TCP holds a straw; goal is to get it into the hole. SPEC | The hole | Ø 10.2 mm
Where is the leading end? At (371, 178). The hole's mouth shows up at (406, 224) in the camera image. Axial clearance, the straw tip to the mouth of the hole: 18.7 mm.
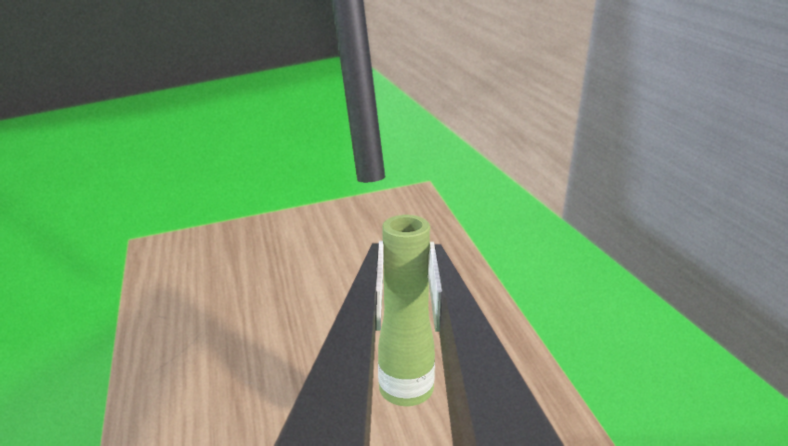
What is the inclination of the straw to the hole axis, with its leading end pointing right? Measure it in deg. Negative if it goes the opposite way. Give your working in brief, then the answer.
Leading end at (371, 178)
30 mm back along its center line: (357, 71)
If it were straight, that would be at (367, 73)
The difference has a component of 11.3 px left
At about 3.75 px/mm, that's 11.3 / 3.75 = 3.0 mm
Its tail end leans asin(3.0 / 30) = 6° that way, so its leading end points right
=> 6
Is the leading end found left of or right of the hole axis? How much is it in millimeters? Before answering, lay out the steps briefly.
Leading end at (371, 178), hole at (406, 224)
Gap along the axis ≈ 18.7 mm
Pushed straight in, it lands at (373, 235)
Its miss has a component of 33.2 px left
Scale that way ≈ 3.24 px/mm
Offset = 33.2 / 3.24 = 10.2 mm
=> 10.2 mm left
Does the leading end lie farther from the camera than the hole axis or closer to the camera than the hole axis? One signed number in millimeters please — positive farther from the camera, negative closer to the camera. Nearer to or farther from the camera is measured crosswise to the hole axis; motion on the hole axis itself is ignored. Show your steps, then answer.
Leading end at (371, 178), hole at (406, 224)
Gap along the axis ≈ 18.7 mm
Pushed straight in, it lands at (373, 235)
Its miss has a component of 10.5 px closer to the camera
Scale that way ≈ 1.51 px/mm
Offset = 10.5 / 1.51 = 7.0 mm
=> -7.0
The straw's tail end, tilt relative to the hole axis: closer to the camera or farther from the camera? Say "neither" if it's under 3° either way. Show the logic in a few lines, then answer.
Leading end at (371, 178)
30 mm back along its center line: (357, 71)
If it were straight, that would be at (367, 73)
The difference has a component of 2.9 px farther from the camera
At about 0.84 px/mm, that's 2.9 / 0.84 = 3.5 mm
Its tail end leans asin(3.5 / 30) = 7° that way, so its leading end points closer to the camera
=> farther
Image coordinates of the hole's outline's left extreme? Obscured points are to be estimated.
(389, 224)
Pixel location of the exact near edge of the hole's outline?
(406, 232)
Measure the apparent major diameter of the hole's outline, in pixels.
32
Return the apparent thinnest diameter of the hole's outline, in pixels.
15
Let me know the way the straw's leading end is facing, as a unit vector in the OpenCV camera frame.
[0.11, 0.93, 0.35]
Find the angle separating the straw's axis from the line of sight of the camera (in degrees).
74
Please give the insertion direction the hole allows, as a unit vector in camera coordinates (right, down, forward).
[0.01, 0.89, 0.45]
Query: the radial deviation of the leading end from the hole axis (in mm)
12.4
